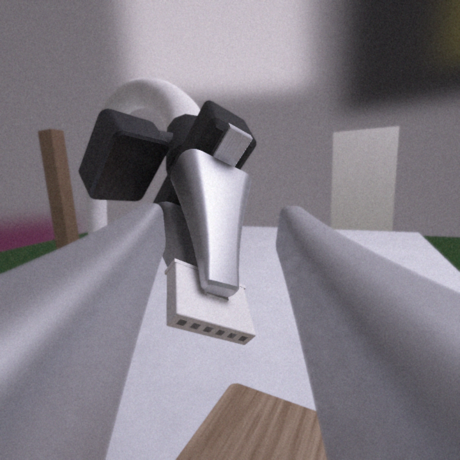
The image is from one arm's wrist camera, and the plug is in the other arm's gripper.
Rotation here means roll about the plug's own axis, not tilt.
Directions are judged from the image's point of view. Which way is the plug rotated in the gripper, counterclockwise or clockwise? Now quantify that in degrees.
Clockwise, 6 degrees
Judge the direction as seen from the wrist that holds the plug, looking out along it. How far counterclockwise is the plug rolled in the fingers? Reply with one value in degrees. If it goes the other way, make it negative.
+6
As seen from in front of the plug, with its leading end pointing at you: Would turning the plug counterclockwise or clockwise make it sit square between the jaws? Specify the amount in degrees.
Counterclockwise, 6 degrees
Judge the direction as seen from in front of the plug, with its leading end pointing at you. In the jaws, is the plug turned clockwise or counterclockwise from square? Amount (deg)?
Clockwise, 6 degrees
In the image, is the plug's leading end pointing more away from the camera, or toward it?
Toward
